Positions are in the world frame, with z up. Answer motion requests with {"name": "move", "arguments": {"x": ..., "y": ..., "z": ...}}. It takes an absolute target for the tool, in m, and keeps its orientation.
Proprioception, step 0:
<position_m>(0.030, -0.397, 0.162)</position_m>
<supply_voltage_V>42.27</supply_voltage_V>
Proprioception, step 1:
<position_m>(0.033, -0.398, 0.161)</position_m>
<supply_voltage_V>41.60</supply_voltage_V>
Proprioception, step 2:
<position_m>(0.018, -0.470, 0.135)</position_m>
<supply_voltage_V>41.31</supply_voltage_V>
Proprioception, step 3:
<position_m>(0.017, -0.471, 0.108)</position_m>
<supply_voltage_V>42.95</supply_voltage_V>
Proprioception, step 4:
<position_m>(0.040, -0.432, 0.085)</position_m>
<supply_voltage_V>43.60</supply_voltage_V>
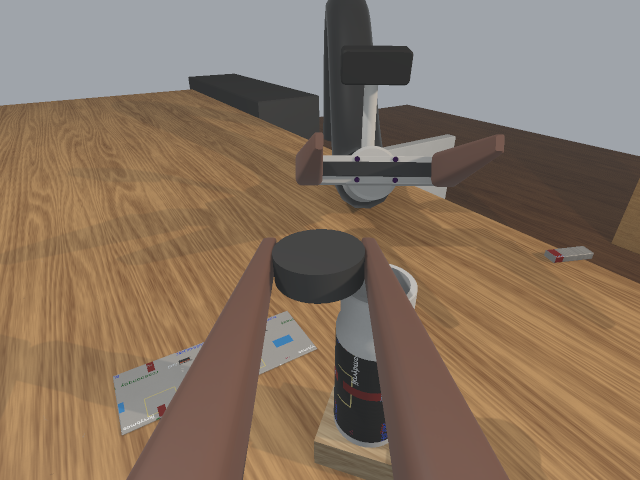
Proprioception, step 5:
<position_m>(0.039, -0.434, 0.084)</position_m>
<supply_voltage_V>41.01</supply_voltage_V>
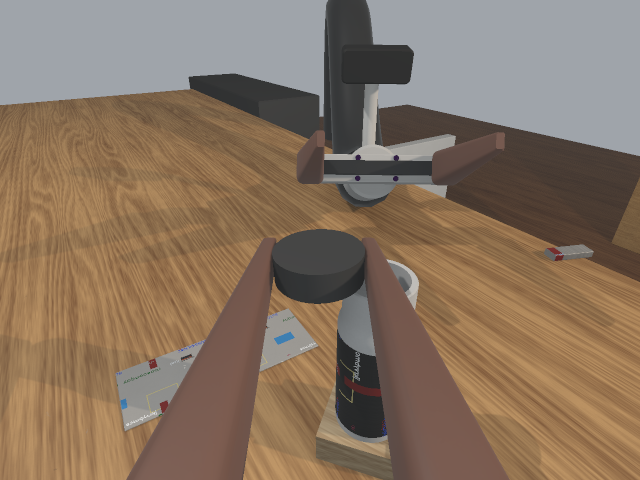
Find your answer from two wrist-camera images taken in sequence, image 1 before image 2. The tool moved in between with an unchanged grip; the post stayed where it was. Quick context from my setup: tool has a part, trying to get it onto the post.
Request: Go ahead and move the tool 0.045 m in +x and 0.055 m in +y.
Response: {"name": "move", "arguments": {"x": 0.084, "y": -0.379, "z": 0.084}}

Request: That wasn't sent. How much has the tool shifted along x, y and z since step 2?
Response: (0.021, 0.036, -0.051)
